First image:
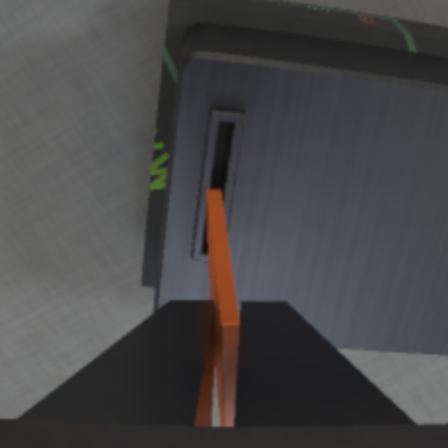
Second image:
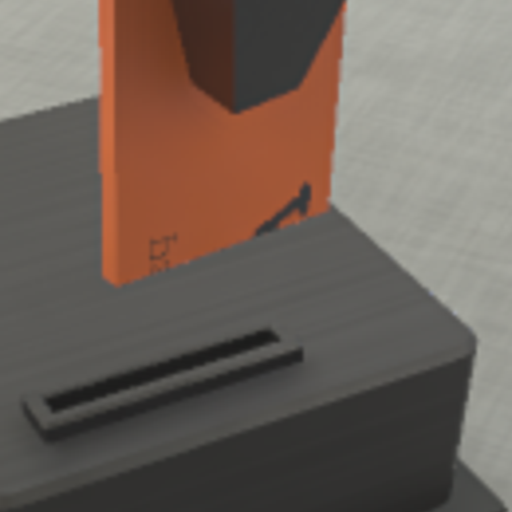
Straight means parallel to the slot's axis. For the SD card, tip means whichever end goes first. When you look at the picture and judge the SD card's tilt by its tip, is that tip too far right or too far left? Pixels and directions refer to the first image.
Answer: The tip is too far left.

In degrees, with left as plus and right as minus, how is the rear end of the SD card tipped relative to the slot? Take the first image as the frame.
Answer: -3°

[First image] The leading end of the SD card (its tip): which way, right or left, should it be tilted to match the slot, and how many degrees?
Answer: Right, 3°

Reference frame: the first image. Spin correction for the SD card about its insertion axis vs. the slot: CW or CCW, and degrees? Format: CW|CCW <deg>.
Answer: CW 8

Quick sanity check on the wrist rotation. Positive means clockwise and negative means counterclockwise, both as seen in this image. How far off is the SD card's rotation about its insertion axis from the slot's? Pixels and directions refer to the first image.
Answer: -8°

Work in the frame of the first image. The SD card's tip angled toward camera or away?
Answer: toward

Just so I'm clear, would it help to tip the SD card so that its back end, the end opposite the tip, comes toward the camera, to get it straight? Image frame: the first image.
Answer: Yes

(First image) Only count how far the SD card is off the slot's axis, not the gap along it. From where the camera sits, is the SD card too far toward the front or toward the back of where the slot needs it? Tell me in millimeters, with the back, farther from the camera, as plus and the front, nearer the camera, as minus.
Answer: +5.6 mm
